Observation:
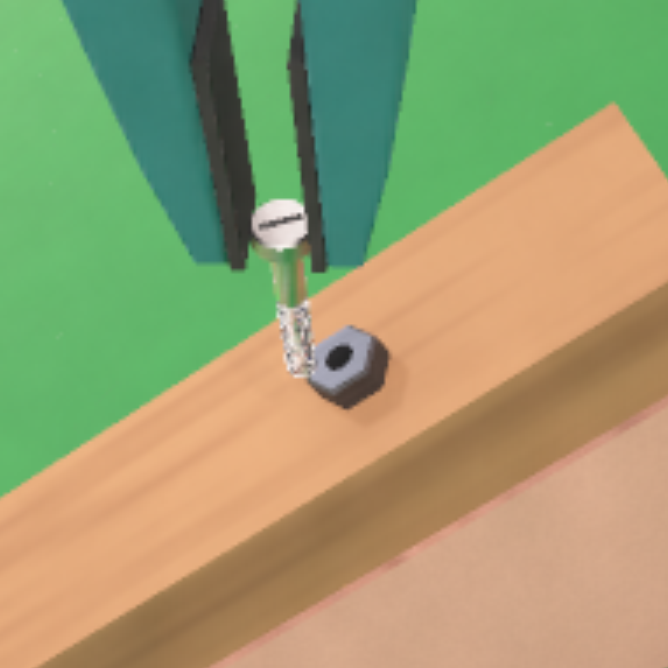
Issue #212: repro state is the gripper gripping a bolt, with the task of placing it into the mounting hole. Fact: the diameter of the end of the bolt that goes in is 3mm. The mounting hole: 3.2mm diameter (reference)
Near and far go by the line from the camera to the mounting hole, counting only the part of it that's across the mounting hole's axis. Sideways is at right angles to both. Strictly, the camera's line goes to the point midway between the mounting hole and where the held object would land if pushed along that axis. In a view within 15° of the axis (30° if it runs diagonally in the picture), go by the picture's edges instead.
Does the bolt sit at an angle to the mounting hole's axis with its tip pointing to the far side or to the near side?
Far side
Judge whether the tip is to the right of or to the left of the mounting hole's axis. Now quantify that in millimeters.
3.4 mm left
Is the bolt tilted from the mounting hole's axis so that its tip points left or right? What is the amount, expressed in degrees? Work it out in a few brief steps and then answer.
Tip at [301, 366]
20 mm back along its center line: [281, 227]
If it were straight, that would be at [181, 243]
The difference has a component of 83.4 px right
At about 11.53 px/mm, that's 83.4 / 11.53 = 7.2 mm
Its rear end leans asin(7.2 / 20) = 21° that way, so its tip points left
Final answer: 21 deg left
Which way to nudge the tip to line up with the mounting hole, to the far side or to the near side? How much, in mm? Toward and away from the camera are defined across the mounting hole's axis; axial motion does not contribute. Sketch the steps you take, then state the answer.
Tip at [301, 366], mounting hole at [339, 357]
Gap along the axis ≈ 5.7 mm
Pushed straight in, it lands at [331, 396]
Its miss has a component of 23.1 px to the near side
Scale that way ≈ 6.67 px/mm
Offset = 23.1 / 6.67 = 3.5 mm
Final answer: 3.5 mm to the far side
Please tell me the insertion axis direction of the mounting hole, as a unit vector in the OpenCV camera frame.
[0.45, 0.47, 0.76]
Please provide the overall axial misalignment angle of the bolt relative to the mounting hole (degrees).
27
